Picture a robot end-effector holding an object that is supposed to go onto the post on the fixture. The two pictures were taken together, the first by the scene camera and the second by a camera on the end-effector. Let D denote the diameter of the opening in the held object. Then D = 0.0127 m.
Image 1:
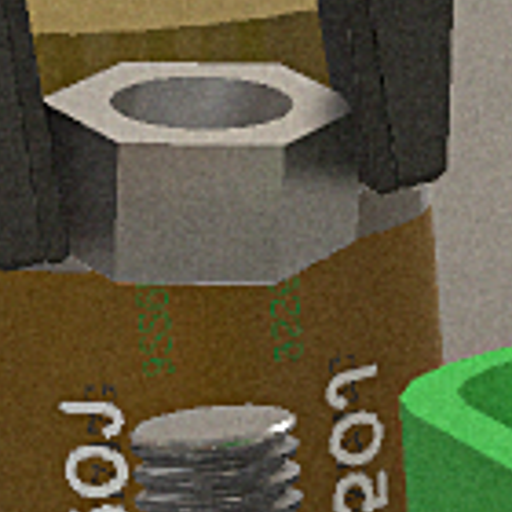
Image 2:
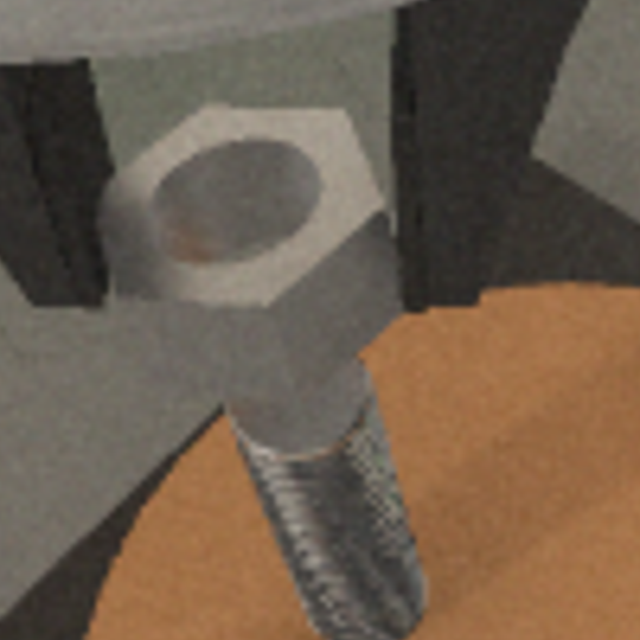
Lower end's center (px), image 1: (197, 241)
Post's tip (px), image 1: (212, 422)
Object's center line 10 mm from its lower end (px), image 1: (202, 105)
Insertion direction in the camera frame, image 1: [0.06, 0.99, 0.08]
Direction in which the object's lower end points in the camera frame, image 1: [-0.07, 0.98, 0.21]
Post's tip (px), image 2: (297, 393)
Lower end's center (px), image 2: (268, 300)
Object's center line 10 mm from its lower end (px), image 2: (233, 202)
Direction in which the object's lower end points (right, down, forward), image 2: [0.16, 0.73, 0.67]
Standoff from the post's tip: 13.0 mm
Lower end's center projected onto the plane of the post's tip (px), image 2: (298, 393)
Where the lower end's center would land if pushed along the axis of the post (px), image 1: (211, 422)
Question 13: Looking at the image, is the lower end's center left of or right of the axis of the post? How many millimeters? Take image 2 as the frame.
Right, 0.1 mm
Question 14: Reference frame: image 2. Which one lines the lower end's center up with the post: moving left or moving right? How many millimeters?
Left, 0.1 mm
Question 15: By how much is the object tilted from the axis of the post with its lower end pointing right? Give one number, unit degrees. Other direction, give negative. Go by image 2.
1
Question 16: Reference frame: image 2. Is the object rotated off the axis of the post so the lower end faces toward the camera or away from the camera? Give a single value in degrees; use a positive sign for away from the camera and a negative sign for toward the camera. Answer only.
-10
